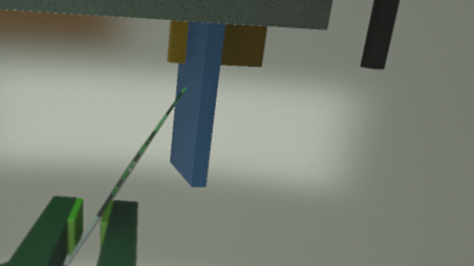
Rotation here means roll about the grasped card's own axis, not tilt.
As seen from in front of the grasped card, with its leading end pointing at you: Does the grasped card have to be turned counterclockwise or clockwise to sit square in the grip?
clockwise
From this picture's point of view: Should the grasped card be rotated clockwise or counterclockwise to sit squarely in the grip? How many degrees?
counterclockwise, 28°
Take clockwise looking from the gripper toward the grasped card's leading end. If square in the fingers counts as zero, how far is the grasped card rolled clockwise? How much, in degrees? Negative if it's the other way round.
28
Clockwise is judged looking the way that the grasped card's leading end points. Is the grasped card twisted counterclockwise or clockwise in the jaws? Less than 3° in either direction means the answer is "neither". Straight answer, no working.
clockwise
